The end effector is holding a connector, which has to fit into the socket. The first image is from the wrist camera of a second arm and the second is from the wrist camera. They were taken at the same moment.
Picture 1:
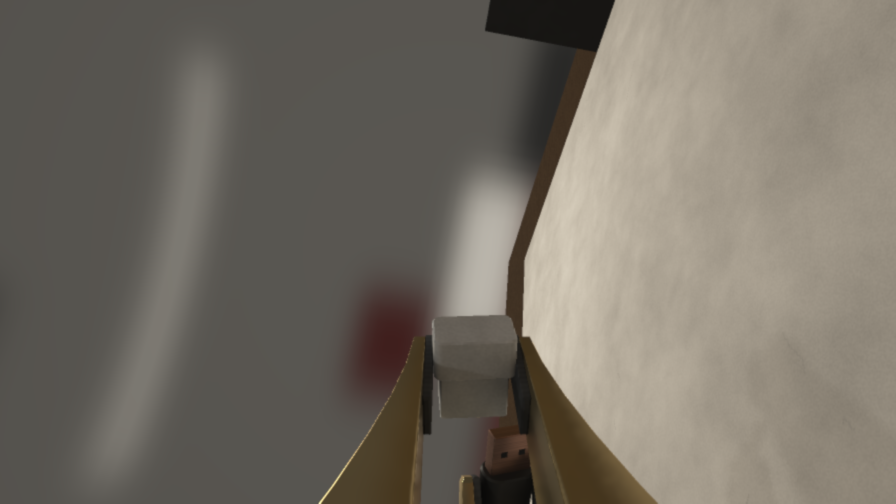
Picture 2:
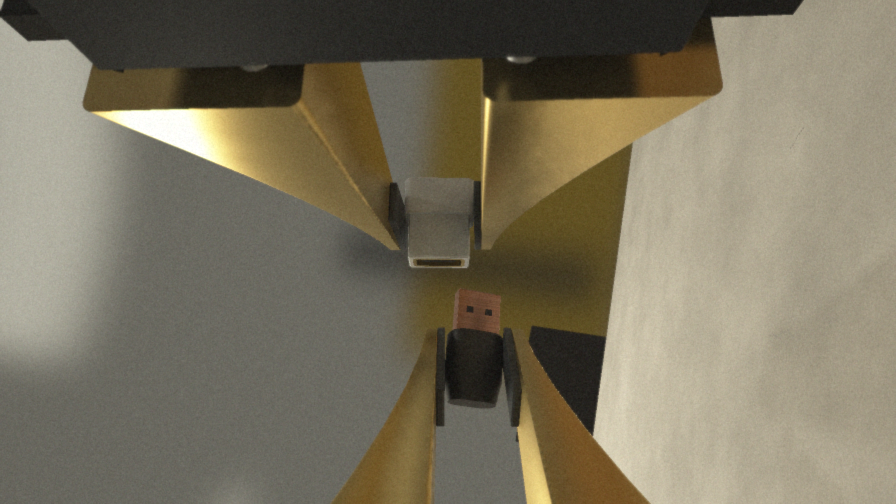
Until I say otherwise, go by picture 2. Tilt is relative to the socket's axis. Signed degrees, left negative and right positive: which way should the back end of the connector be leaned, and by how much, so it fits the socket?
+4°

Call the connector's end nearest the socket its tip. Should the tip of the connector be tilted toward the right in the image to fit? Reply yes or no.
no

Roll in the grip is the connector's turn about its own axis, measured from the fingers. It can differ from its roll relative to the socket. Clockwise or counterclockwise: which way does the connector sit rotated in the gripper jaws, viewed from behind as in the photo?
Clockwise

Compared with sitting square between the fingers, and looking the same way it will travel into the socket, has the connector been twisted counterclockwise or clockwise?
clockwise

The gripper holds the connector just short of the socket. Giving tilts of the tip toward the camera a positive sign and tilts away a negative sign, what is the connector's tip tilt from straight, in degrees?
-7°

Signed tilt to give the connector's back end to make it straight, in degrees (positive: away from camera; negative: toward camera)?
+7°

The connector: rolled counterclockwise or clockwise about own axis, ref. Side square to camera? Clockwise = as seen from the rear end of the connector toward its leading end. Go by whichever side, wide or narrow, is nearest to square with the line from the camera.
Clockwise

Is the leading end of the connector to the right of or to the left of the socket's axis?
Right

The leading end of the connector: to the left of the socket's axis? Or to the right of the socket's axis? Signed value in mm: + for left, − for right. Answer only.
-11.0

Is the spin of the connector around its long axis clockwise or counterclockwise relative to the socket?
Clockwise
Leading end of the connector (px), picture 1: (511, 430)
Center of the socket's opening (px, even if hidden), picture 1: (471, 405)
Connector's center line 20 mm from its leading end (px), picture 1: (504, 490)
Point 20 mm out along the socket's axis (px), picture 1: (470, 462)
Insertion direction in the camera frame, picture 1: [0.00, -0.91, -0.41]
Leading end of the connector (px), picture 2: (477, 294)
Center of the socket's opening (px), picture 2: (438, 262)
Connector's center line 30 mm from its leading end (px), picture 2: (471, 403)
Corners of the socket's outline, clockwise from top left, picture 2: (416, 259), (461, 259), (461, 265), (417, 265)
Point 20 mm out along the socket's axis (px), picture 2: (437, 332)
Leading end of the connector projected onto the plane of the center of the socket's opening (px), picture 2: (477, 263)
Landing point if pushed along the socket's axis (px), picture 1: (513, 403)
